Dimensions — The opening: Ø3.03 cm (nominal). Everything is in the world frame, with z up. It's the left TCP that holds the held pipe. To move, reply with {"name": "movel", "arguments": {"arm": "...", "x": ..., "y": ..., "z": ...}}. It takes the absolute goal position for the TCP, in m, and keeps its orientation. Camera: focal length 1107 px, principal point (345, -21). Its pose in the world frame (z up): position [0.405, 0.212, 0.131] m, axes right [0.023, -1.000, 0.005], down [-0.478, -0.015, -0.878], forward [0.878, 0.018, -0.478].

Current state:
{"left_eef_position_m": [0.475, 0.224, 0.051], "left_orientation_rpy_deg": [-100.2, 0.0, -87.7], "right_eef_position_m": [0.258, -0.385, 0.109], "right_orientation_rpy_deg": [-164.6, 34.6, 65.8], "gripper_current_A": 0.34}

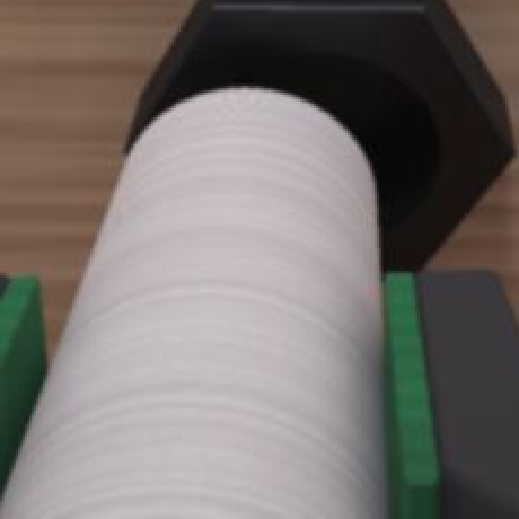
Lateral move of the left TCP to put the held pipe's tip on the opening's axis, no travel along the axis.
{"name": "movel", "arguments": {"arm": "left", "x": 0.475, "y": 0.216, "z": 0.051}}
